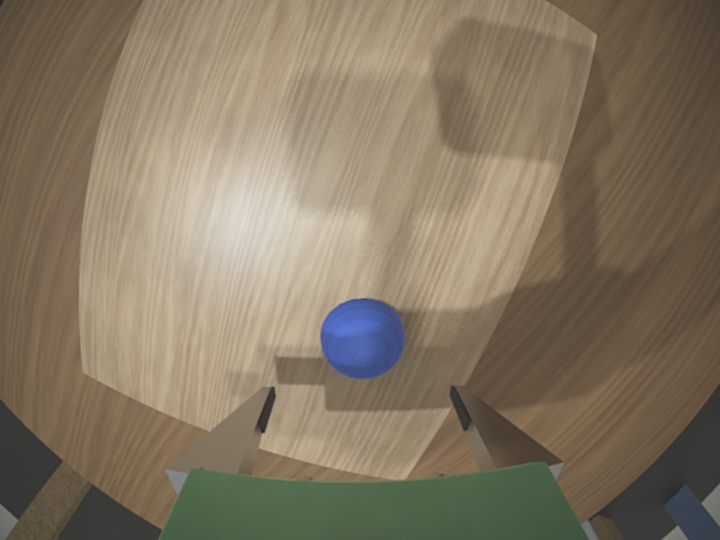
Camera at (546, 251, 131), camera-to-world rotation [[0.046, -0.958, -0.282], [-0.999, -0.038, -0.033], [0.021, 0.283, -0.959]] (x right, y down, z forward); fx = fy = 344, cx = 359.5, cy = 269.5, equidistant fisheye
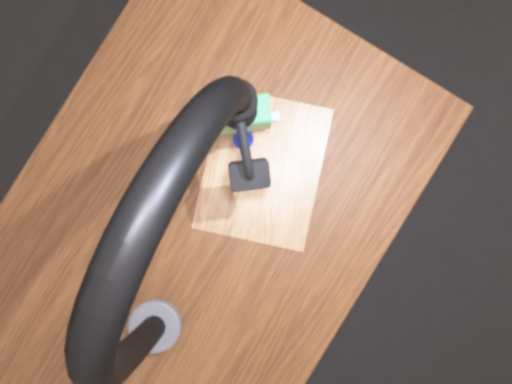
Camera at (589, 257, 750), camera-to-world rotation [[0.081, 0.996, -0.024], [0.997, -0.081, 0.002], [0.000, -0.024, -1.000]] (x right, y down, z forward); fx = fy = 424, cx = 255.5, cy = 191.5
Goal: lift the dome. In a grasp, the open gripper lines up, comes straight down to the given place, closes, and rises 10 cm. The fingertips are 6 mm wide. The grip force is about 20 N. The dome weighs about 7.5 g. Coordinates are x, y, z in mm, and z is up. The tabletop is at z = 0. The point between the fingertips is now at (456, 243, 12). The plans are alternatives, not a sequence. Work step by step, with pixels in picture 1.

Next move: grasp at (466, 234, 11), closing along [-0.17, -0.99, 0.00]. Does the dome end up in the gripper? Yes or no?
Open fingertips: (295, 356) and (468, 383)
Their height above the table: 11 mm
Way in: clear.
The fingers overlap it by 6 mm from their tips.
They meet a corner or a slope.
That's too steep for friction to hold.
Answer: No

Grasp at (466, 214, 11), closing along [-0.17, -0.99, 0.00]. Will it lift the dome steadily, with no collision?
Open fingertips: (343, 358) and (507, 381)
Their height above the table: 11 mm
Way in: a finger hits the dome at (343, 359).
Answer: No
